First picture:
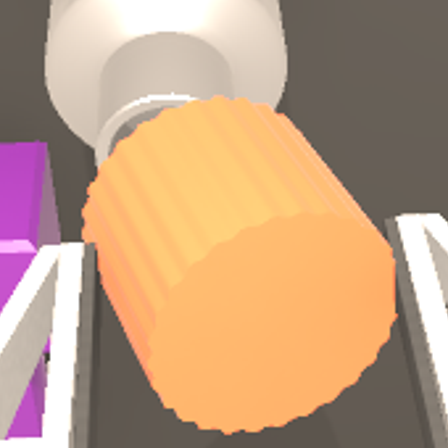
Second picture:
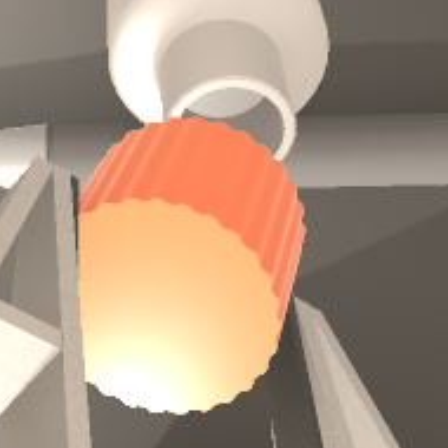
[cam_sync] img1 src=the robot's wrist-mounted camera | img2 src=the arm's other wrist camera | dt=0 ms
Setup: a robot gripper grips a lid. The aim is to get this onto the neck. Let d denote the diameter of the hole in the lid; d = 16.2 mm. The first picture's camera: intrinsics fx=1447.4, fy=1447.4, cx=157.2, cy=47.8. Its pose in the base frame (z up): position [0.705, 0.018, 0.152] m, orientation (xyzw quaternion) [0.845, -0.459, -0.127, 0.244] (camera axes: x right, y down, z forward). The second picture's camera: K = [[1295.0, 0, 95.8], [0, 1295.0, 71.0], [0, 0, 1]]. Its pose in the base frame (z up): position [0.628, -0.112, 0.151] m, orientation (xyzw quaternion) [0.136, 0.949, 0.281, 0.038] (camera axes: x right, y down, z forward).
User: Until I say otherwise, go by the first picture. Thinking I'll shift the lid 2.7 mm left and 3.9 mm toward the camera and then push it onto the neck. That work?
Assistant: Not yet. That move goes the wrong way. Tilt the lid's back end 19° left, pivoting on its leading end. Shift the lid 2.7 mm left and 3.9 mm away from the camera. Then guide it straight on.
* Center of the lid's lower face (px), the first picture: (199, 202)
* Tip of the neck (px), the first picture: (168, 156)
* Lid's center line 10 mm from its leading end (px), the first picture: (241, 269)
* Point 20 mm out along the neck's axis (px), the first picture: (171, 294)
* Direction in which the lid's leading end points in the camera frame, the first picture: [-0.33, -0.47, 0.82]
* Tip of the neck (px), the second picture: (230, 132)
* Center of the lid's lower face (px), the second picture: (195, 216)
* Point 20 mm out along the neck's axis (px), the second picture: (249, 256)
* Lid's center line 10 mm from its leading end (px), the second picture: (174, 266)
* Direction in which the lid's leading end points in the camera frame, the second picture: [0.26, -0.36, 0.89]
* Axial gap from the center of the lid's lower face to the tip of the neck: 12.4 mm
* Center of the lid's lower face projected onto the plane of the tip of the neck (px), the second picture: (187, 143)
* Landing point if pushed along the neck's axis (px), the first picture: (195, 122)

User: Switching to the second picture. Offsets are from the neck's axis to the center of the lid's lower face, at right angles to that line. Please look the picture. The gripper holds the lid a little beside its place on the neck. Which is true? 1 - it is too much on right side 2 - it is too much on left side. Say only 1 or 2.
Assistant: 2

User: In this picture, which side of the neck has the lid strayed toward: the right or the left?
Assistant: It has strayed toward the left.
